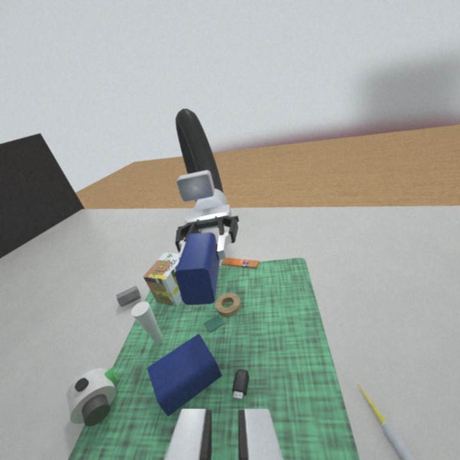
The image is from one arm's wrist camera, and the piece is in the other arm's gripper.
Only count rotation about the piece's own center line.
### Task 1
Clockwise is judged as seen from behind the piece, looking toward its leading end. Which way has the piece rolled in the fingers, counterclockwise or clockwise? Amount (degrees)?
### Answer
5° counterclockwise
